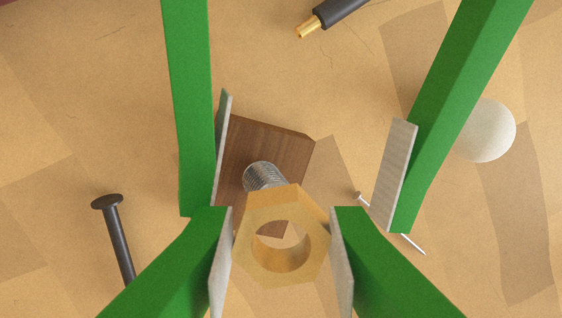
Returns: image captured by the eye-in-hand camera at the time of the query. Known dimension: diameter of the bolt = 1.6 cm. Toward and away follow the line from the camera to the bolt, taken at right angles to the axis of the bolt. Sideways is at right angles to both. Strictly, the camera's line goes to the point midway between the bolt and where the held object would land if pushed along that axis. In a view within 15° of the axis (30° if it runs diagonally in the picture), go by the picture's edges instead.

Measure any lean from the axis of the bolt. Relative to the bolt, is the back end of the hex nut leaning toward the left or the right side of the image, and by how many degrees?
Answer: Toward the left side, 13 degrees
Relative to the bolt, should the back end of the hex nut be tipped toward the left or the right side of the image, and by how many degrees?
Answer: Toward the right side, 13 degrees
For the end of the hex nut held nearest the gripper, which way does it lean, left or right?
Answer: left
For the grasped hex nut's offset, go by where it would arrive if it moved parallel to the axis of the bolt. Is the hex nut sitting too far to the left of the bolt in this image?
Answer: Yes
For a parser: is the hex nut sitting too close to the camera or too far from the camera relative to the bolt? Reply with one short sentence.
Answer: It is too close to the camera.
